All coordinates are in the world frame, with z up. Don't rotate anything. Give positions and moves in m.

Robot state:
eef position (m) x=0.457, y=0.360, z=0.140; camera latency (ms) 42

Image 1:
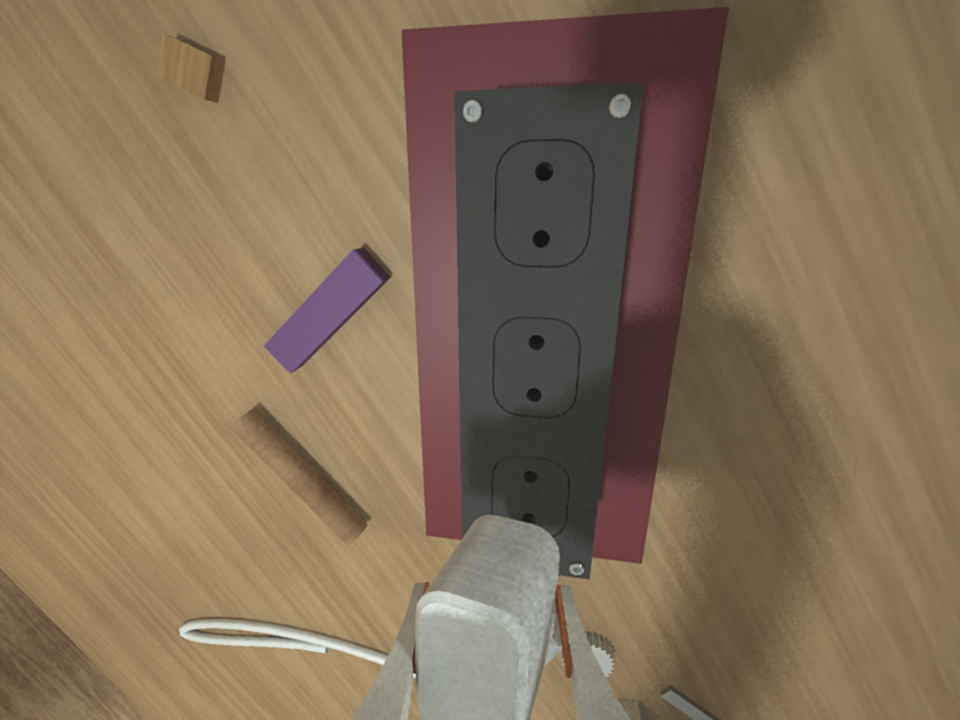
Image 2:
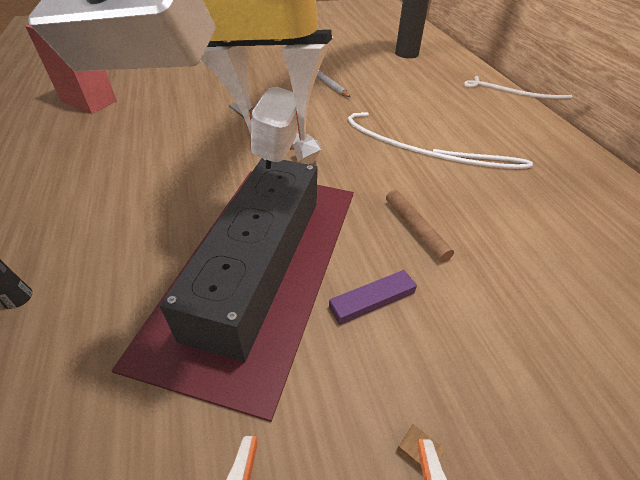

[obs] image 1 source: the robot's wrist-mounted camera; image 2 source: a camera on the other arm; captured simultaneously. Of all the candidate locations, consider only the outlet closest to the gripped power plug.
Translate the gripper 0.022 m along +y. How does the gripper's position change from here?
x=0.000, y=0.022, z=0.000
